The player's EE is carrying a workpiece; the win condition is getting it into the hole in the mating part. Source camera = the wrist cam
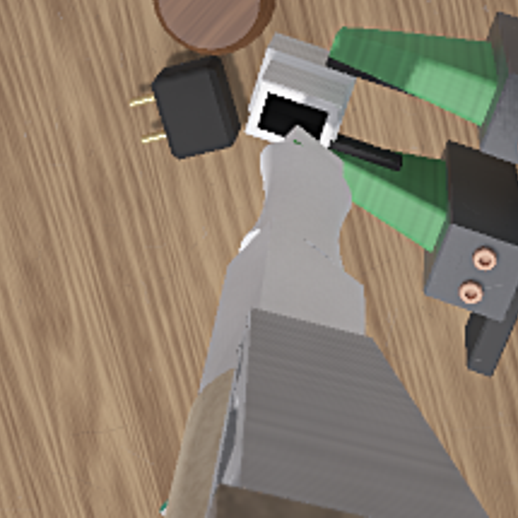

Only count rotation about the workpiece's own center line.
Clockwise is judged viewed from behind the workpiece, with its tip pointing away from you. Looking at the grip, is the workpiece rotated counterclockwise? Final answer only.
No
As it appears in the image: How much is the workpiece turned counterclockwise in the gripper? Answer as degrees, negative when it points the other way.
-23
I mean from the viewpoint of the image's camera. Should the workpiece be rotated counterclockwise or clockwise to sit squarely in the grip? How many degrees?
Counterclockwise, 23°
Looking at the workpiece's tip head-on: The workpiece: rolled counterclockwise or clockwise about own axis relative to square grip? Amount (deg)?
Counterclockwise, 23°
